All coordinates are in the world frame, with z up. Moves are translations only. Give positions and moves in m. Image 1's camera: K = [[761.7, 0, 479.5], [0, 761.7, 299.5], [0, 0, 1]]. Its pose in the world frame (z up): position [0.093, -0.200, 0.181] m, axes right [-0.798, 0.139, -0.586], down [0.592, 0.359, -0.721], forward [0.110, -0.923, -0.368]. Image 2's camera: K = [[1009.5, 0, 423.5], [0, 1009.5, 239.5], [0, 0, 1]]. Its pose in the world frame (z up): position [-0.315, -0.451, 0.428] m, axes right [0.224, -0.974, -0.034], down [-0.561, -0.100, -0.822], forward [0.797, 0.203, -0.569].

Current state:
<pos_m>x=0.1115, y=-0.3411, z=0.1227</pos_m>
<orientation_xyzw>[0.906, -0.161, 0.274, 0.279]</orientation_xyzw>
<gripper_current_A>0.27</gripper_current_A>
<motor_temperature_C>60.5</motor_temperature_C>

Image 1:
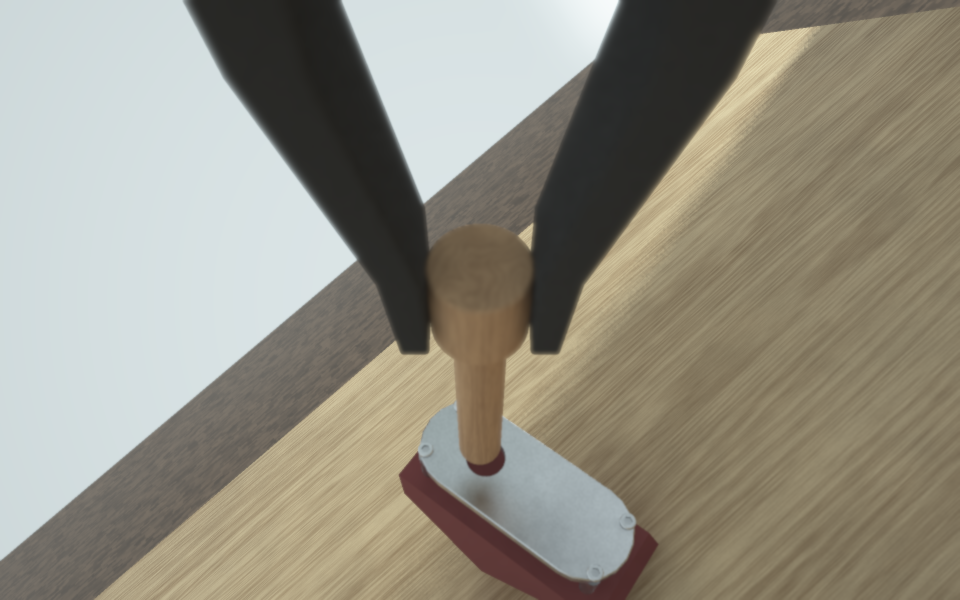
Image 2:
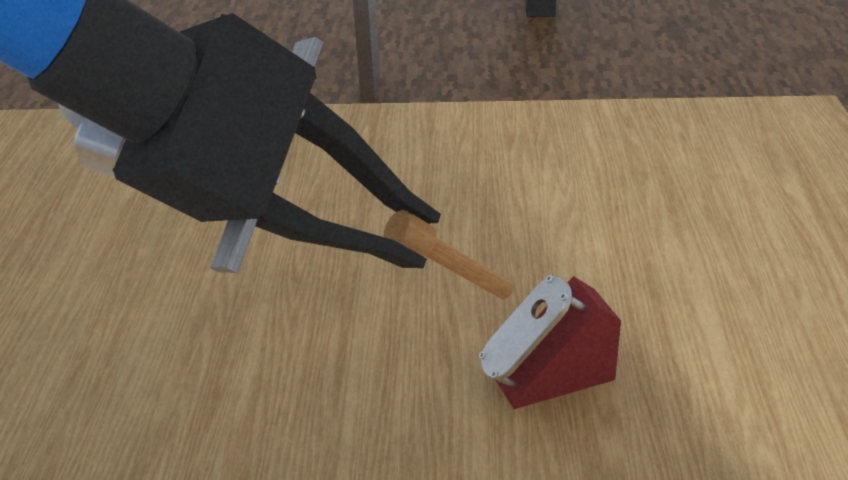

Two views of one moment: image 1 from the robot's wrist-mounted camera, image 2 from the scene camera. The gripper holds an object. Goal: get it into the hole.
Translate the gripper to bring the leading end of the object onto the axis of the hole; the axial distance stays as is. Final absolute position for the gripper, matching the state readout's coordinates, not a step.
x=0.1079, y=-0.3447, z=0.1239

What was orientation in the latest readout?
[0.906, -0.161, 0.274, 0.279]
